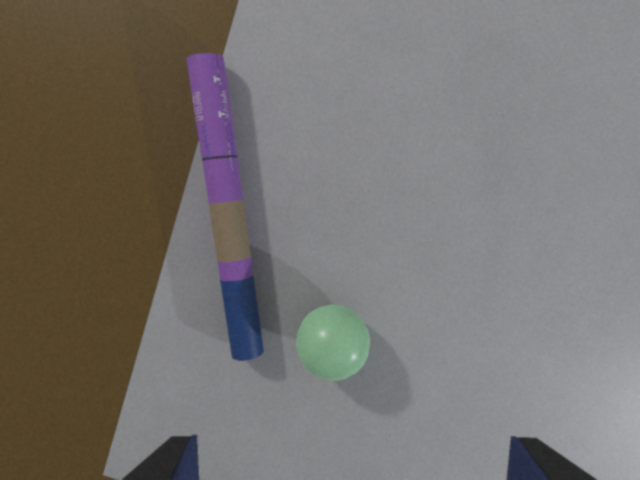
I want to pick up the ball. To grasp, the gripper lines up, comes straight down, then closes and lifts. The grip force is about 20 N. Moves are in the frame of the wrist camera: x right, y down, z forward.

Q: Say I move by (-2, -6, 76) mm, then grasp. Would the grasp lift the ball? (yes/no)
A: no

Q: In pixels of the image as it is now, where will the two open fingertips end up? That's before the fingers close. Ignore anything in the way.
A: (246, 351) and (423, 352)
